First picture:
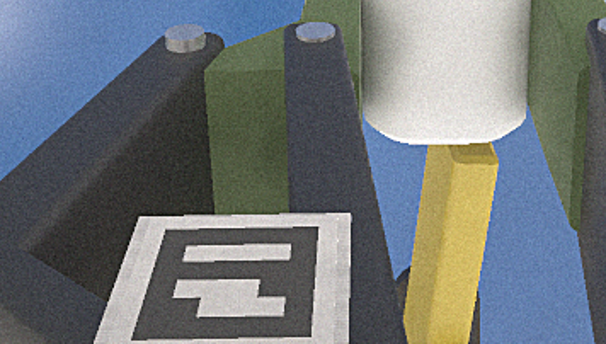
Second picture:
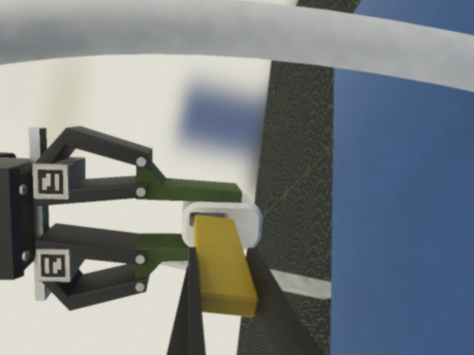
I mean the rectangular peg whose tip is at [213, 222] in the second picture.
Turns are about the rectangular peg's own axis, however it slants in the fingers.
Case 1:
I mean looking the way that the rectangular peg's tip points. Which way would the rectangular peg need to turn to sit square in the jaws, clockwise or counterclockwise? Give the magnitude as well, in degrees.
Counterclockwise, 6°
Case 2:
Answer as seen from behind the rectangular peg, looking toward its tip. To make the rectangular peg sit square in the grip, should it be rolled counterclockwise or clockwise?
Counterclockwise
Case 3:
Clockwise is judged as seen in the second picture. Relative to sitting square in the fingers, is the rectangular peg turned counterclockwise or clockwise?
Clockwise
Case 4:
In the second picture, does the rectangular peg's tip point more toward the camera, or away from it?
Away
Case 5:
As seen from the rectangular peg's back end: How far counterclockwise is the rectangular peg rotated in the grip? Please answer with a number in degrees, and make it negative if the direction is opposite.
-6
